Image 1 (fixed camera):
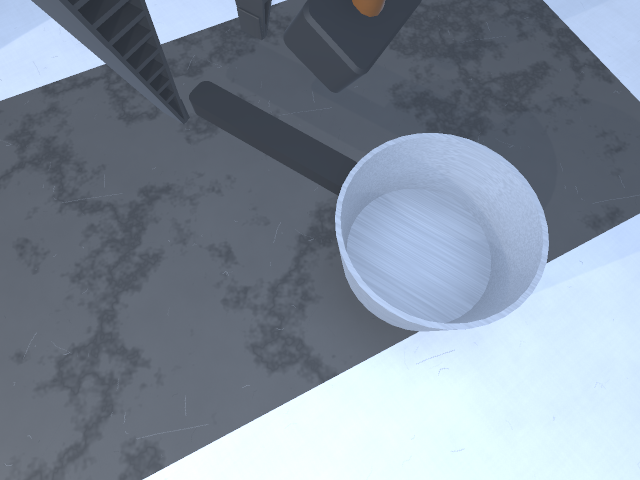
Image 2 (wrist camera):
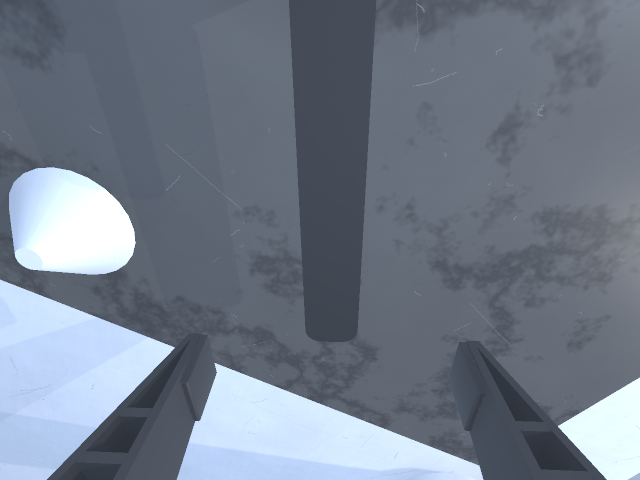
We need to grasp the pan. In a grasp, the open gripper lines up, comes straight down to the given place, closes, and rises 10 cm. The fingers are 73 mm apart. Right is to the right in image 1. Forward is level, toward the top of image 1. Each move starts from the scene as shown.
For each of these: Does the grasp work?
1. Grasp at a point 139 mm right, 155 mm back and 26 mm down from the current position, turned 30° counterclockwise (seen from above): No.
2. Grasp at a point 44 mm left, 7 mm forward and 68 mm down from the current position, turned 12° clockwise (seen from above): No.
